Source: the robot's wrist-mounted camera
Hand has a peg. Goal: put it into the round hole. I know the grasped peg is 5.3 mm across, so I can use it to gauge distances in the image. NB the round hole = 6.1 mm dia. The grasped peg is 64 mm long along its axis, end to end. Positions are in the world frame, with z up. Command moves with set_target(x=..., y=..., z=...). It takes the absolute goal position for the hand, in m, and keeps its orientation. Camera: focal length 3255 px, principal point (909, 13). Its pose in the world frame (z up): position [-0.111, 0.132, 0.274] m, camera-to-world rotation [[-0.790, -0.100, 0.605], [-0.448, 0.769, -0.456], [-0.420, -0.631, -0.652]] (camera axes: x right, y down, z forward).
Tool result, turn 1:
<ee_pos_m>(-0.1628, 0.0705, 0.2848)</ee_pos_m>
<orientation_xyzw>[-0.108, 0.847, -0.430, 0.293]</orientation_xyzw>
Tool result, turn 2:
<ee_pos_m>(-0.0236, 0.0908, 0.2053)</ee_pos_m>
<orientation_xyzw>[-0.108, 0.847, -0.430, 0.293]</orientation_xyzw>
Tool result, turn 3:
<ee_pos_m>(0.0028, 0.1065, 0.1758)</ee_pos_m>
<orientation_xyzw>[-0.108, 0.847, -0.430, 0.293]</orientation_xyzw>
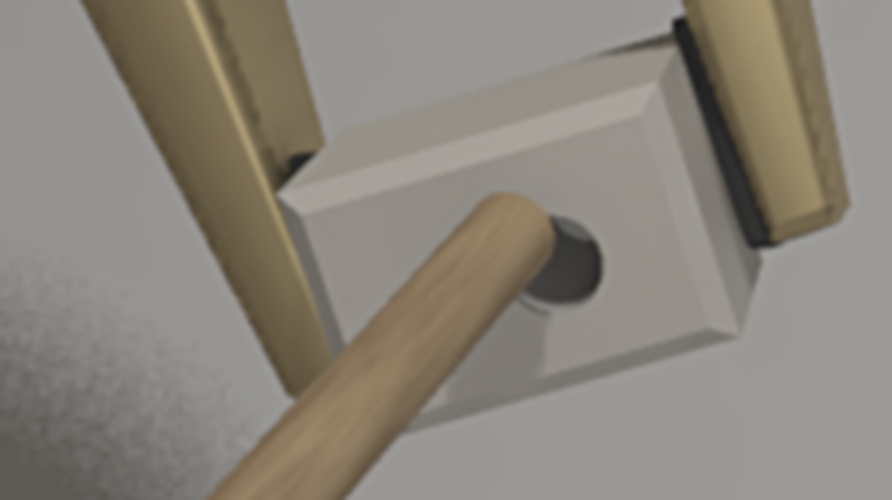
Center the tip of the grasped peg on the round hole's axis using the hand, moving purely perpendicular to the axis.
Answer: set_target(x=0.0010, y=0.1070, z=0.1733)

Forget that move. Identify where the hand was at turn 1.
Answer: (-0.1628, 0.0705, 0.2848)
